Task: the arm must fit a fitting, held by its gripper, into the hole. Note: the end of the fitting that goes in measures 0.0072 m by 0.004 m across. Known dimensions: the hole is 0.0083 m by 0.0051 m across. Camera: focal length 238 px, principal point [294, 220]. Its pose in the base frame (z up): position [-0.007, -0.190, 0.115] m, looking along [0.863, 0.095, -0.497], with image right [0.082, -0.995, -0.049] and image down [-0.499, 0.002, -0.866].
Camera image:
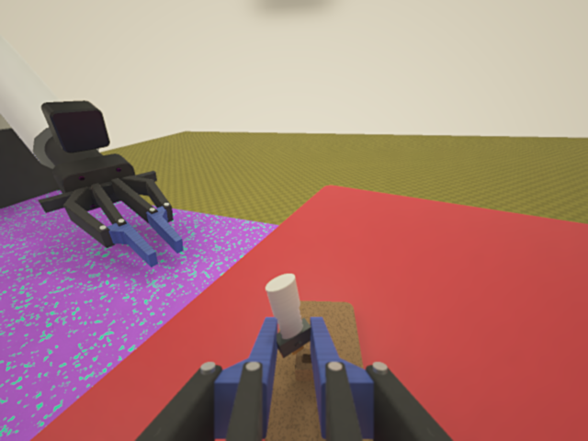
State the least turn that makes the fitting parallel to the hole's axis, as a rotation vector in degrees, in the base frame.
[6, 0, 0]
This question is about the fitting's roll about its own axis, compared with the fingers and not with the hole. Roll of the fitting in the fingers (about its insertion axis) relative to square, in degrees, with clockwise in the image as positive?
-29.5°
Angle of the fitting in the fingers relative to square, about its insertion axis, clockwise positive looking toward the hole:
-29.5°
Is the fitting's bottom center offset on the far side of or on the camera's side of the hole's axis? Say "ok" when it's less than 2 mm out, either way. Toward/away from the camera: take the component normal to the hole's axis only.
Far side
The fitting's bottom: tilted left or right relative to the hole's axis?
Right
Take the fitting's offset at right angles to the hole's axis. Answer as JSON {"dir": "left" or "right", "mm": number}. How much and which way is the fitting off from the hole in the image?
{"dir": "left", "mm": 6.6}
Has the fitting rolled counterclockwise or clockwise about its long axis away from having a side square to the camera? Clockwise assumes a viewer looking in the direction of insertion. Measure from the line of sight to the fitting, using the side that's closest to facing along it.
Counterclockwise
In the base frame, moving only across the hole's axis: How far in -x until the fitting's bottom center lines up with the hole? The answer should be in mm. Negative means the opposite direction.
1.8
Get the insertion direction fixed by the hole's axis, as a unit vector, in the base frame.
[0.00, 0.00, -1.00]
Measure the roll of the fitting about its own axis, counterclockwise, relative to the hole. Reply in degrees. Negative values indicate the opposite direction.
34.2
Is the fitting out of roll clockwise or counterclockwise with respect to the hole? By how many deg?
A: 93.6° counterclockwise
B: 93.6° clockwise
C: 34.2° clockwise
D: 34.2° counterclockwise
D
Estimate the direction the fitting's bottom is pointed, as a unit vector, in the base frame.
[0.01, -0.10, -0.99]
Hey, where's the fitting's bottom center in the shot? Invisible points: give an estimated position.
[296, 349]
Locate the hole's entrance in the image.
[309, 358]
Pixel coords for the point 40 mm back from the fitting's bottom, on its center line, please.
[284, 297]
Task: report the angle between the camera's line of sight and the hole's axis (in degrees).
29.9°
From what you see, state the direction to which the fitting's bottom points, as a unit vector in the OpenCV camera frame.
[0.15, 0.86, 0.49]
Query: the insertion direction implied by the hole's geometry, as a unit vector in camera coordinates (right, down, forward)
[0.05, 0.87, 0.50]
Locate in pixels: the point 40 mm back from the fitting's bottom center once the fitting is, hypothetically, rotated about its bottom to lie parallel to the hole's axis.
[293, 296]
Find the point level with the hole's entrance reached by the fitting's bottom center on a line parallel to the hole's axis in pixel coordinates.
[297, 354]
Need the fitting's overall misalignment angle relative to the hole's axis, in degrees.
5.9°
